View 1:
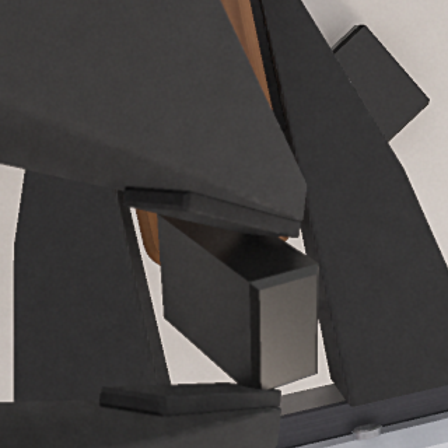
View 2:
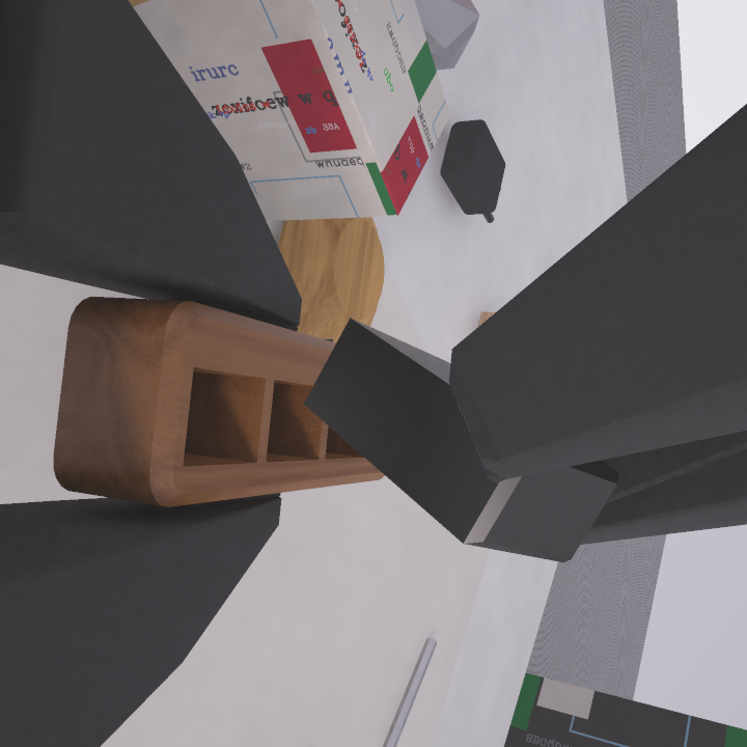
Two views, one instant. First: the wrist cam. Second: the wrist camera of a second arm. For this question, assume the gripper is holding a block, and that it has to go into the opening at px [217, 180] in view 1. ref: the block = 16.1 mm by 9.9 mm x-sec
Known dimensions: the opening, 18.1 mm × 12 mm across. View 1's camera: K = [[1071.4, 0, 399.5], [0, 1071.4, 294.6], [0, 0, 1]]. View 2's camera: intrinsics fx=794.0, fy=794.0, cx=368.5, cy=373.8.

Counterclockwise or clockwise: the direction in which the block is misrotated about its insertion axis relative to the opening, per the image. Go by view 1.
clockwise

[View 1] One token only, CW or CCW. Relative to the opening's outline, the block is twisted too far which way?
CW

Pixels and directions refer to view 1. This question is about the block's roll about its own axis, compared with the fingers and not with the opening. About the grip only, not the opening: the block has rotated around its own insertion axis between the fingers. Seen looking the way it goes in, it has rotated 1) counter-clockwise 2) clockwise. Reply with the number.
1

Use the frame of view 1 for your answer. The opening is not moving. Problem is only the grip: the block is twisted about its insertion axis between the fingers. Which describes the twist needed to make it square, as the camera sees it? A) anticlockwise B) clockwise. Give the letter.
B

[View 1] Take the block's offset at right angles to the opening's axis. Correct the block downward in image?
No

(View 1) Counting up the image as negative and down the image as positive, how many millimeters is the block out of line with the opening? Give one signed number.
+11.4 mm

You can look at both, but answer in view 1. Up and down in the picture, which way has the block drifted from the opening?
Down

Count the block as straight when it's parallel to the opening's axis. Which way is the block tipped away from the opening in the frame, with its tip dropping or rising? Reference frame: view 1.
rising

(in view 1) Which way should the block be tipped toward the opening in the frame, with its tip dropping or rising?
dropping

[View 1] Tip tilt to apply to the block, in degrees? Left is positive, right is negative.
-28°

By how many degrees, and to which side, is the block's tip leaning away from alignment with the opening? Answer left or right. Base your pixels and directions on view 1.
28 degrees, left

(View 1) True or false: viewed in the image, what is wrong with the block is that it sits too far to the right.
False

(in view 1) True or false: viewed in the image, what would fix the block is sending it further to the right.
True

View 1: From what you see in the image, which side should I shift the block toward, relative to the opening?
The right
